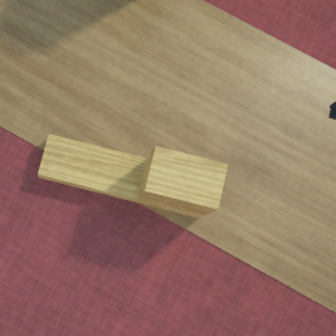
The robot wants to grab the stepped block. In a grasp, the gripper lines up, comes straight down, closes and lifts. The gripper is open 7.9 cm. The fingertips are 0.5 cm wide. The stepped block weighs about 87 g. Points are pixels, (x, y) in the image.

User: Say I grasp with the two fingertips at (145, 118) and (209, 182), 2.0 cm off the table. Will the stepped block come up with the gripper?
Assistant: No.
